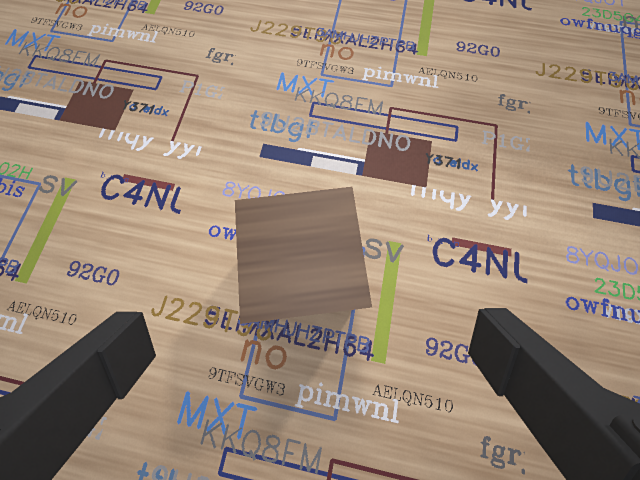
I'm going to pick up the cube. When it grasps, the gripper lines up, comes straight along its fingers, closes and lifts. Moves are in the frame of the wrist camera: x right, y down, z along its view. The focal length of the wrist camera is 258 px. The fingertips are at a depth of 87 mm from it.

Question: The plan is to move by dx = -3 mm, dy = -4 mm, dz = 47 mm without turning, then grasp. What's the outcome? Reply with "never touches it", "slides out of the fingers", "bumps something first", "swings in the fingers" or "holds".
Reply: holds

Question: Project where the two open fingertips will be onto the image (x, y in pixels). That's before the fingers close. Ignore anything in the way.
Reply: (204, 294) and (413, 291)

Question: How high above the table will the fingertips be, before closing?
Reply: 19 mm

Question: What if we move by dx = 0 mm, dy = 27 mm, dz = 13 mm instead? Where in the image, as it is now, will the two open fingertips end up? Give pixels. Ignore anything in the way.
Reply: (173, 390) and (451, 388)

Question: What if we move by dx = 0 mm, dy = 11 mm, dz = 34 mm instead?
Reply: (197, 330) and (429, 328)

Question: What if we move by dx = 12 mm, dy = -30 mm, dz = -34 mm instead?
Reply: (98, 249) and (627, 243)
